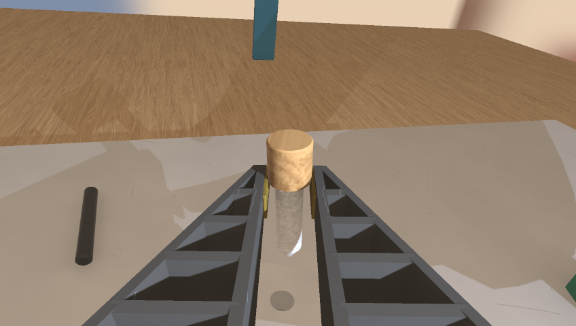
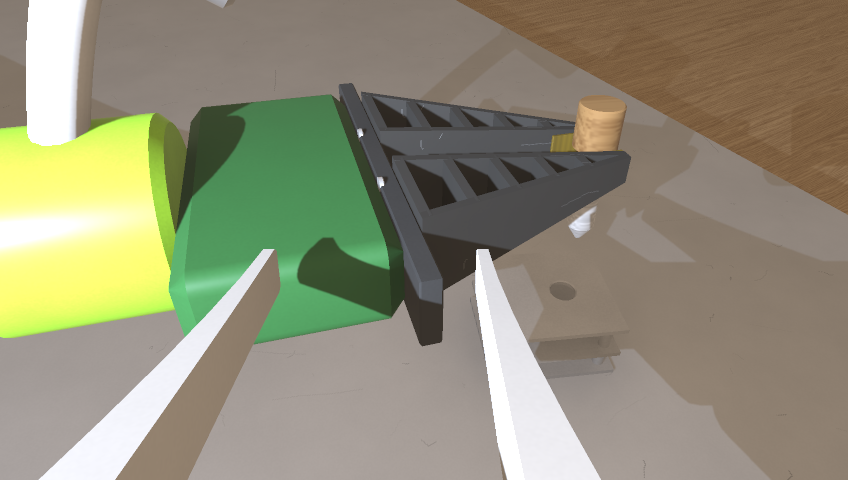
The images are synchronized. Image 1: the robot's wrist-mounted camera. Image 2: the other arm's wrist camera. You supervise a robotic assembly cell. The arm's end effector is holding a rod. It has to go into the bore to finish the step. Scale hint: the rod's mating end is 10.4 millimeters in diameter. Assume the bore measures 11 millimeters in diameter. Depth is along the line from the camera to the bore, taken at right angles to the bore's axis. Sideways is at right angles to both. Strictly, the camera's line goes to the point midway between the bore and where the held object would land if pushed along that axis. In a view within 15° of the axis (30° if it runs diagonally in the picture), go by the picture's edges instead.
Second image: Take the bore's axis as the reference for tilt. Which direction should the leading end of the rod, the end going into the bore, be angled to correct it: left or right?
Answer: left

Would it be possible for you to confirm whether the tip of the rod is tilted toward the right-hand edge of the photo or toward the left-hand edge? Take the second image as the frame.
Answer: It is tilted toward the right-hand edge.

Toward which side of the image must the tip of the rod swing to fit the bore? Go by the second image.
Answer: Left

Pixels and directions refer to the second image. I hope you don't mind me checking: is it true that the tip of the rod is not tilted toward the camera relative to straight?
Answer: No

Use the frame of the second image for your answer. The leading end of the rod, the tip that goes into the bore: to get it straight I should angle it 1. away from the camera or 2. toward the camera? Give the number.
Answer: 1

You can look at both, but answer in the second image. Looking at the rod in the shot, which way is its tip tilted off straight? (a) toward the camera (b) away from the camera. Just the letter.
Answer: a
